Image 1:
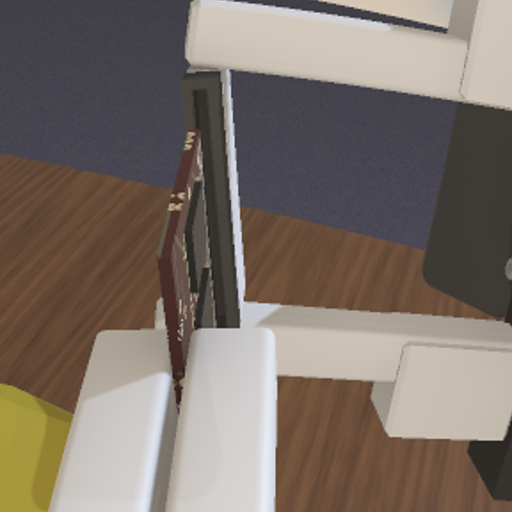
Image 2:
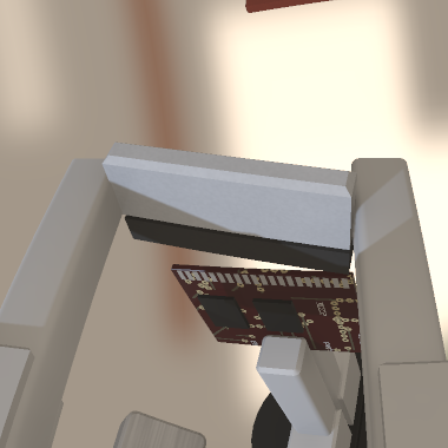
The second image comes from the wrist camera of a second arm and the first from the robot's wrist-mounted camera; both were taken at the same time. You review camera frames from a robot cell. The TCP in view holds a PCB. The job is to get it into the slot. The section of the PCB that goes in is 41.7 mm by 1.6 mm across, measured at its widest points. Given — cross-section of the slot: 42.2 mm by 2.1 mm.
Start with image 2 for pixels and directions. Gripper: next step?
Swing the PCB's back end 8 degrees left and 4 degrees away from the camera, pivoting on its leading end. Shift the PCB 2.6 mm left and 0.9 mm away from the camera. Then slide it straight in.
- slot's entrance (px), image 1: (210, 216)
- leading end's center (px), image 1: (204, 251)
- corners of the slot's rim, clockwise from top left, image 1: (192, 91), (206, 90), (226, 330), (214, 330)
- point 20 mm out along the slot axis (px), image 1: (196, 263)
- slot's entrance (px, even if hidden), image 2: (239, 245)
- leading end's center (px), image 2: (256, 271)
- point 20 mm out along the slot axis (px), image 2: (250, 296)
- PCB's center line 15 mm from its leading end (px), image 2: (273, 307)
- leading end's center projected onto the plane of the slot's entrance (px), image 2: (252, 246)
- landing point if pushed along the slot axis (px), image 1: (210, 231)

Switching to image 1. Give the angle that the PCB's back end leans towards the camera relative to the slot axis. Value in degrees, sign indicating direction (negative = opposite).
-9
